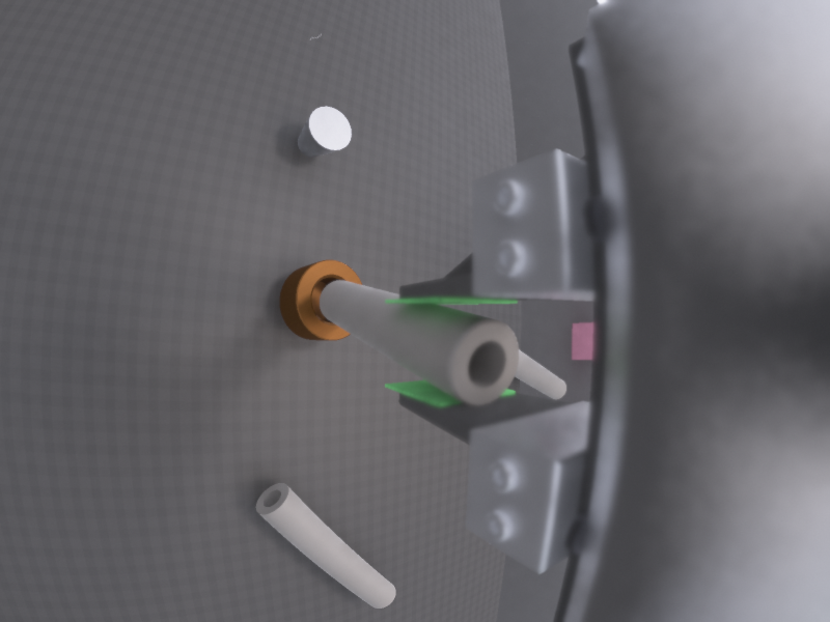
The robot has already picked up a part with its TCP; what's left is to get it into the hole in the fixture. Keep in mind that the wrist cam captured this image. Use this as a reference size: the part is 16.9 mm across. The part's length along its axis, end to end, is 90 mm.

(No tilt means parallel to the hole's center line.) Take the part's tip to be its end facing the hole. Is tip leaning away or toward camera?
away
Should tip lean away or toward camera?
toward
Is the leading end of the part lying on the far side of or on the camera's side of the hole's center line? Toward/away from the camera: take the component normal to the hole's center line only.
Far side
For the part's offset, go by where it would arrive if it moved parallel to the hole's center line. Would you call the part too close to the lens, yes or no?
No
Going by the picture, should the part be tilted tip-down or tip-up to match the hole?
tip-down
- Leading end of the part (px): (340, 301)
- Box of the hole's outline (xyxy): [313, 277, 352, 322]
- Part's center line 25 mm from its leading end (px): (362, 311)
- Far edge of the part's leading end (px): (360, 299)
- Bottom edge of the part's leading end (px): (342, 322)
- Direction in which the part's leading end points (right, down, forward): [-0.47, -0.15, 0.87]
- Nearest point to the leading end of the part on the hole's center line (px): (336, 299)
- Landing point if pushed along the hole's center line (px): (336, 302)
